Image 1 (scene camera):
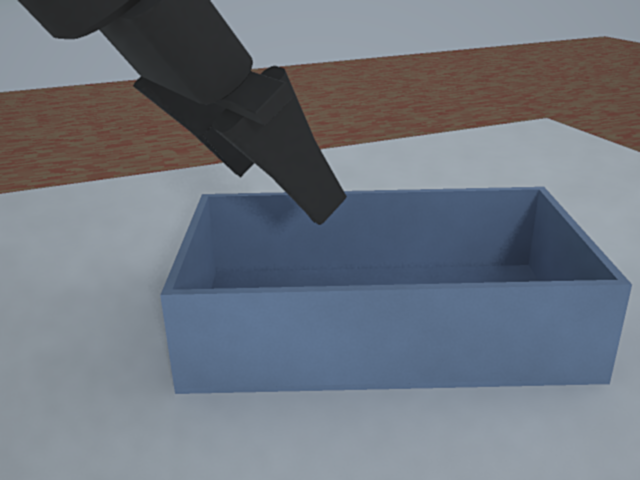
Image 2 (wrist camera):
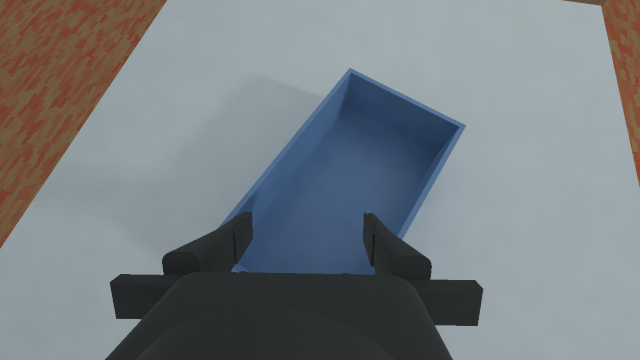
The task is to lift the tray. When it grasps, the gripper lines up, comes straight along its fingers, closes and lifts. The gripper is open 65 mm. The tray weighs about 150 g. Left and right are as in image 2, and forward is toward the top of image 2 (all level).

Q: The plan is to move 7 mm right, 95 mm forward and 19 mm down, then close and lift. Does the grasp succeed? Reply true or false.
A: false

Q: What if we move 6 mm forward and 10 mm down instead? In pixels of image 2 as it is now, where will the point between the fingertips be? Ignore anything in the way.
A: (308, 219)
